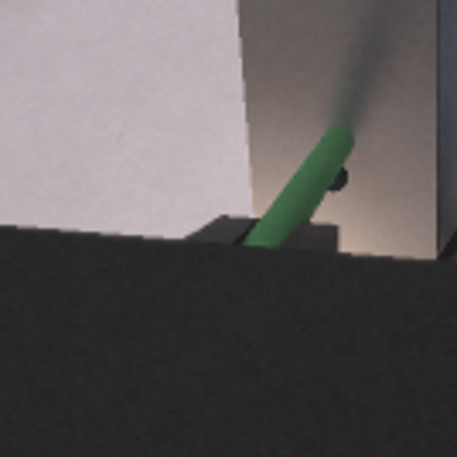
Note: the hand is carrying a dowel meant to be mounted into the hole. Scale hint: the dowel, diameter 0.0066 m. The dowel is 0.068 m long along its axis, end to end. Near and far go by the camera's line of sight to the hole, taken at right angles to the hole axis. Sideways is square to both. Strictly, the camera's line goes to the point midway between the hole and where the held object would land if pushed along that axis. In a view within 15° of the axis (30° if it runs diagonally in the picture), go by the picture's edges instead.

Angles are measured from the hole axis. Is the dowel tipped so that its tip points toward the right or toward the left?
Its tip points toward the right.
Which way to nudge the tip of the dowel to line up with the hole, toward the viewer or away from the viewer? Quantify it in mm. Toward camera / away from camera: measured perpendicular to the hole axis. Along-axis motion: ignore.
7.9 mm away
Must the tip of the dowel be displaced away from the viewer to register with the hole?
yes
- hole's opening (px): [332, 176]
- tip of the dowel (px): [339, 141]
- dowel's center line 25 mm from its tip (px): [316, 175]
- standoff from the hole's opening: 0.3 mm
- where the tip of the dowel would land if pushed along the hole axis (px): [339, 141]
